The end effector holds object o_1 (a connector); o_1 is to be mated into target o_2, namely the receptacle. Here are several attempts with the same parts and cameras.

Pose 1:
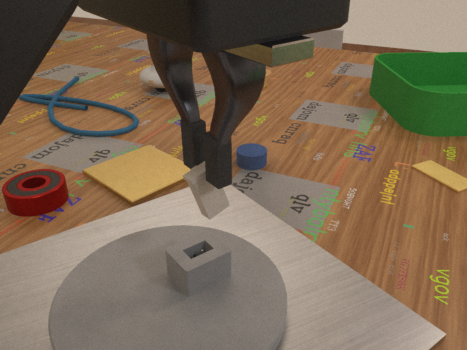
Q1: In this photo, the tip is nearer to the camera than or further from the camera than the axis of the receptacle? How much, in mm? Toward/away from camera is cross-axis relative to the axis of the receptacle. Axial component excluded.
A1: Further, 5 mm

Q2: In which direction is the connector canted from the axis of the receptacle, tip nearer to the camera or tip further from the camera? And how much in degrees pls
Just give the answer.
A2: Further, 3°

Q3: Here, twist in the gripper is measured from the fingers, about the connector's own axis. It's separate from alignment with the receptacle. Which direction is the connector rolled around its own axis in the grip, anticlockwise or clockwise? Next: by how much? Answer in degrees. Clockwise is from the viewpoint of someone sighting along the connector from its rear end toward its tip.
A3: Anticlockwise, 1°
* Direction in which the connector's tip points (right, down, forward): [0.29, 0.80, 0.53]

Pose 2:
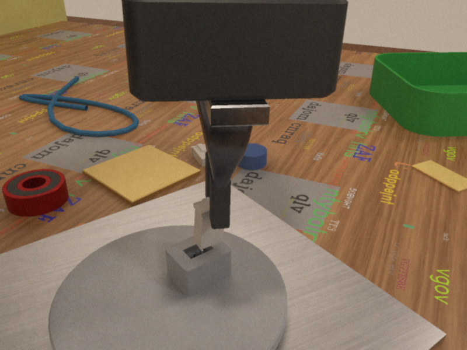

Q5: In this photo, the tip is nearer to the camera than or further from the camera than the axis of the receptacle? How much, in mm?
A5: Further, 1 mm

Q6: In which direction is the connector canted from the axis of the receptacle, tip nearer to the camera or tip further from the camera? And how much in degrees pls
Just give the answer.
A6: Further, 8°

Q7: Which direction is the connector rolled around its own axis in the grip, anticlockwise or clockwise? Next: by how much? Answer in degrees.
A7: Anticlockwise, 24°
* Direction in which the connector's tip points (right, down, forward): [-0.09, 0.80, 0.60]

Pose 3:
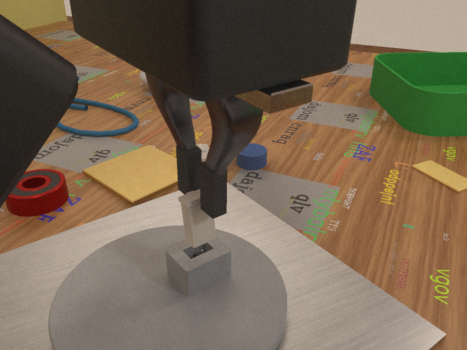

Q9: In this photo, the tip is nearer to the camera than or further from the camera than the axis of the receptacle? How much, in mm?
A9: Nearer, 4 mm

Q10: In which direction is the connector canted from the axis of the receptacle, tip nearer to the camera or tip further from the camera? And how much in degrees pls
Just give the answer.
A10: Nearer, 5°

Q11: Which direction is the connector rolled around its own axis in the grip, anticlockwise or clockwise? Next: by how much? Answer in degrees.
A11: 0°
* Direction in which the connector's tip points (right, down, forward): [0.07, 0.91, 0.41]

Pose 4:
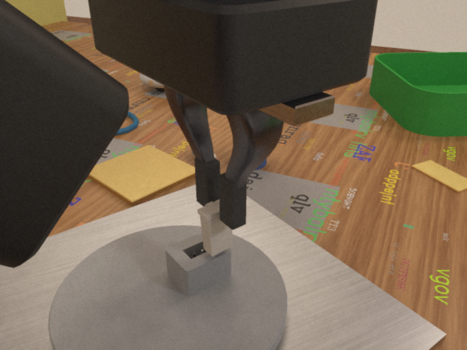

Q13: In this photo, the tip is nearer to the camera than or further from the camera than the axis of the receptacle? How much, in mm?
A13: Nearer, 2 mm

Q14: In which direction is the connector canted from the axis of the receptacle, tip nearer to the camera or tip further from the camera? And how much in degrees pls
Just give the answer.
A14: Further, 3°

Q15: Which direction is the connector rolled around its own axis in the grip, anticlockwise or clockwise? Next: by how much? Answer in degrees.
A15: 0°
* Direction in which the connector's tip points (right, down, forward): [0.05, 0.84, 0.53]

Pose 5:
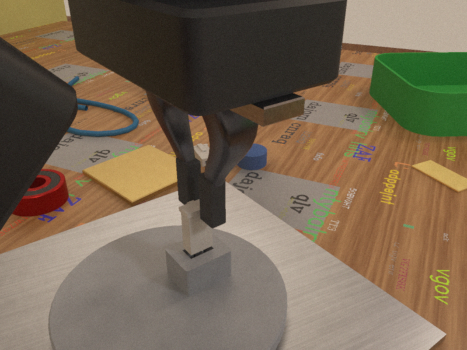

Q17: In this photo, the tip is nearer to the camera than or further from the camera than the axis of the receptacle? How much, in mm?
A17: 0 mm

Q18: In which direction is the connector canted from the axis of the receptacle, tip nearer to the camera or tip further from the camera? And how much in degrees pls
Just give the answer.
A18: 0°

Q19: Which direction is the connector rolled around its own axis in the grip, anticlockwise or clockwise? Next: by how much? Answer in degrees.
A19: 0°
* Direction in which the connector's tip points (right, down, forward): [0.00, 0.87, 0.49]

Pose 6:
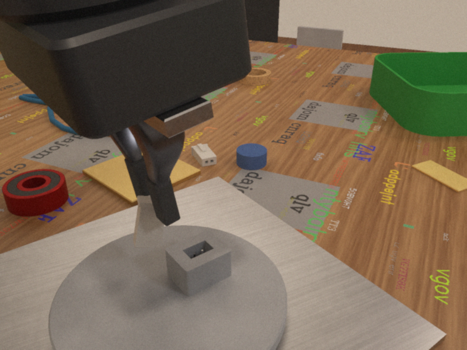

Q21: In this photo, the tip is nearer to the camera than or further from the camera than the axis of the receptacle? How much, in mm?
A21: Further, 6 mm

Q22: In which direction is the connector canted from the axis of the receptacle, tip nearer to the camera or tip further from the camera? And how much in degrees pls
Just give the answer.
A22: Nearer, 8°

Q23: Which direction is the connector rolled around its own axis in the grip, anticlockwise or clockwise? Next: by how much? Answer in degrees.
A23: Clockwise, 18°
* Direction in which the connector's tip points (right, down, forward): [-0.20, 0.92, 0.33]

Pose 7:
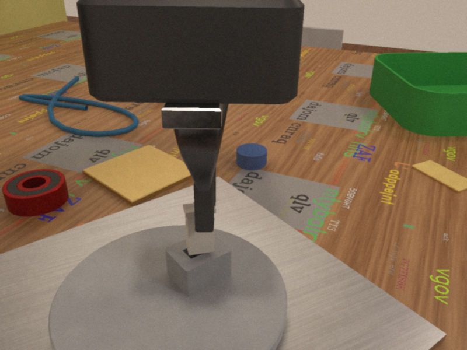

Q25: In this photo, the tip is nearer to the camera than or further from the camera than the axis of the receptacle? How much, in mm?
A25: Nearer, 2 mm

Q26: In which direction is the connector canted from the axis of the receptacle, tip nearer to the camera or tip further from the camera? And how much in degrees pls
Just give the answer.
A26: Nearer, 2°

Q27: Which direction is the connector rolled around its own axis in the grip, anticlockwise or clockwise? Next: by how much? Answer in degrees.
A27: Anticlockwise, 15°
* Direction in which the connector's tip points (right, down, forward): [-0.01, 0.89, 0.46]

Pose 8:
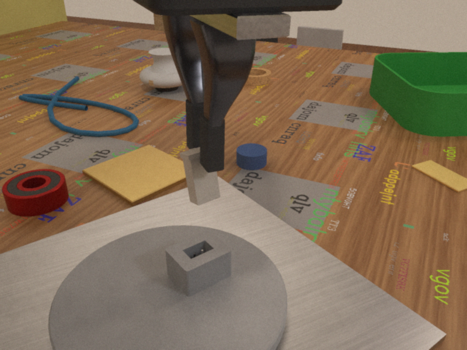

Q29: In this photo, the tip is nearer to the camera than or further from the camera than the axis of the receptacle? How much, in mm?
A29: Further, 2 mm

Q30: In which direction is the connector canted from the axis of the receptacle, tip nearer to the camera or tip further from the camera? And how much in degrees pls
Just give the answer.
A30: Nearer, 11°

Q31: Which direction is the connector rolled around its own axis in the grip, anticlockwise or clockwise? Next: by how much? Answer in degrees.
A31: Anticlockwise, 13°
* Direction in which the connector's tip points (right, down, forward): [0.13, 0.94, 0.32]
